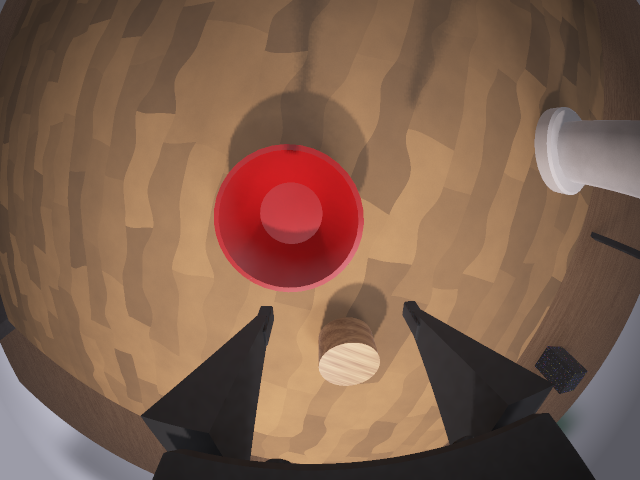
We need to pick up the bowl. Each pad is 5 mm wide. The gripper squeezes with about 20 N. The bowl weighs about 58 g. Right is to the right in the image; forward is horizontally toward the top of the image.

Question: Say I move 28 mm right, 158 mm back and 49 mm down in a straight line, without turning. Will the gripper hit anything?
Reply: No
